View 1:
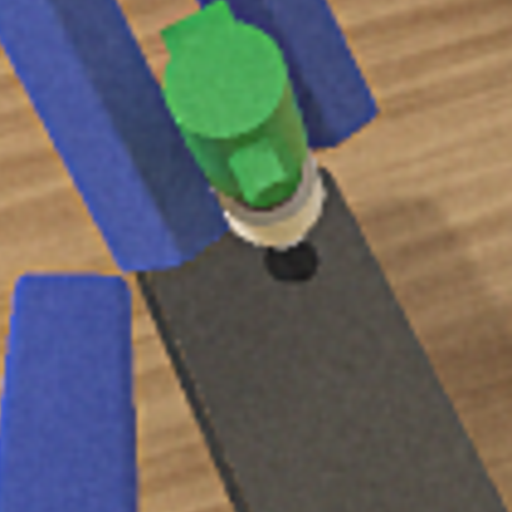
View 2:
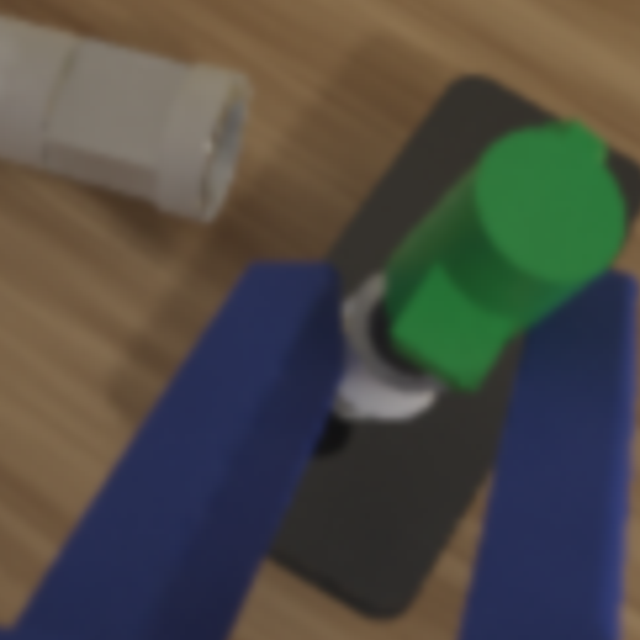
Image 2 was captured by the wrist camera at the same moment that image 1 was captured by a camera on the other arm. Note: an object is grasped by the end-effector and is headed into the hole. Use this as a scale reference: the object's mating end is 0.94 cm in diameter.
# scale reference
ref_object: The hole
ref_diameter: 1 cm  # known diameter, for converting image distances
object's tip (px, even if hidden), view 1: (283, 222)
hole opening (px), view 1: (291, 260)
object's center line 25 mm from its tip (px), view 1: (262, 173)
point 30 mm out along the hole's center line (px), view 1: (303, 171)
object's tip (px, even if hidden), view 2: (351, 386)
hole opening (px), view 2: (318, 426)
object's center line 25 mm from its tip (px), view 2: (415, 328)
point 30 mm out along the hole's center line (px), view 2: (319, 358)
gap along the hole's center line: 19.4 mm
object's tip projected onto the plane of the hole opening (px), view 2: (348, 428)
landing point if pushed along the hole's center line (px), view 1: (276, 276)

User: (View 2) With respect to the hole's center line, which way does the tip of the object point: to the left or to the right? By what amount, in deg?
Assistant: 17° left

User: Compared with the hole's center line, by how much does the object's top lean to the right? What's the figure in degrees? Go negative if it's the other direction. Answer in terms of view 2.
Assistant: 17

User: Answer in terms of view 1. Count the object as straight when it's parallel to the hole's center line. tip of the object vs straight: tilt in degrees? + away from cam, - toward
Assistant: +14°

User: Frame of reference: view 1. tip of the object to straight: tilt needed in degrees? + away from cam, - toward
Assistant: -14°
